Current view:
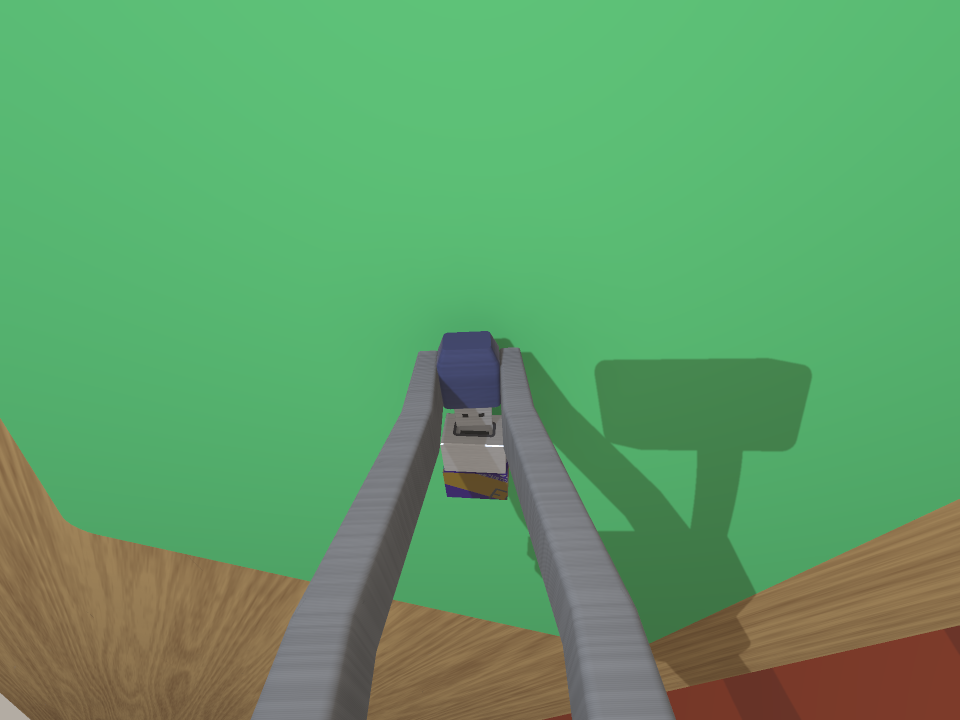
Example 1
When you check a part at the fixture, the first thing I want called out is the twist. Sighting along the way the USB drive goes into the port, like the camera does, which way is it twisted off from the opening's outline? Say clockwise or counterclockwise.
counterclockwise
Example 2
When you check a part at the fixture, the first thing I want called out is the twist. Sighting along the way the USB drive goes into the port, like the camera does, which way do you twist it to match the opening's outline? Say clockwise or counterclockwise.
clockwise
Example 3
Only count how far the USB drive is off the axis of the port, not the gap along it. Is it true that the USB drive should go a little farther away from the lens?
No
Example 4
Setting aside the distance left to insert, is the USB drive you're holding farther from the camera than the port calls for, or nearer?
Farther
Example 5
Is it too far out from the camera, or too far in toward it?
Too far out from the camera, 2 mm.
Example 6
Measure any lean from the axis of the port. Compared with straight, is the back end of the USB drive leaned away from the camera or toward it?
Toward the camera
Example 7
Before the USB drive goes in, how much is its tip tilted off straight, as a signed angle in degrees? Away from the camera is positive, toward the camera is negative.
+3°
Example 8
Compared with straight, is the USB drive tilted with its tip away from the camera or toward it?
It's tilted with its tip away from the camera.
